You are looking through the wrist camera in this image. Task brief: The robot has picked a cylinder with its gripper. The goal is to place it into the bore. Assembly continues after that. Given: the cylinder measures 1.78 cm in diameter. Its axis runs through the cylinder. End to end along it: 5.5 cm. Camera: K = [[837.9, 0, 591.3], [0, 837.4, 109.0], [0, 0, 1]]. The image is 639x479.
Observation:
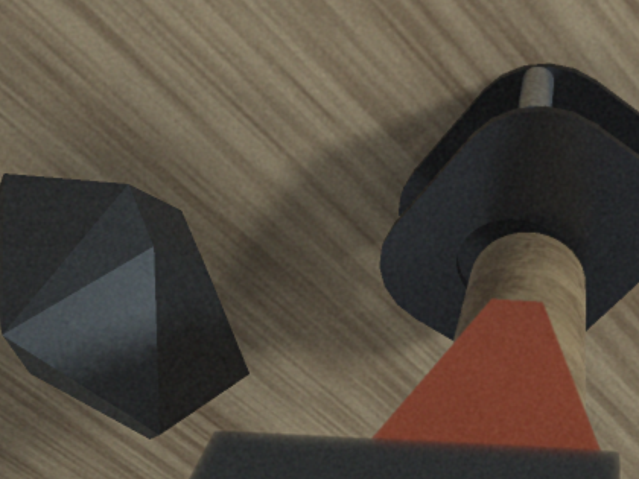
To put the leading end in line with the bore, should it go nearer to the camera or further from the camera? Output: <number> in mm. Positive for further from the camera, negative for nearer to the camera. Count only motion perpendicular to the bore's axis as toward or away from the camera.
-0.3
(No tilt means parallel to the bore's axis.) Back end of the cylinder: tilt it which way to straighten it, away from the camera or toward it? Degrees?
Away from the camera, 10°
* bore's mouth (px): [513, 266]
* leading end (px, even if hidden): [528, 278]
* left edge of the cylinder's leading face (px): [483, 273]
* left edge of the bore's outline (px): [456, 260]
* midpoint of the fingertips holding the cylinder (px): [513, 388]
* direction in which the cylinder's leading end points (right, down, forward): [-0.01, -0.31, 0.95]
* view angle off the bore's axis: 39°
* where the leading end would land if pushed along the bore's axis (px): [529, 269]
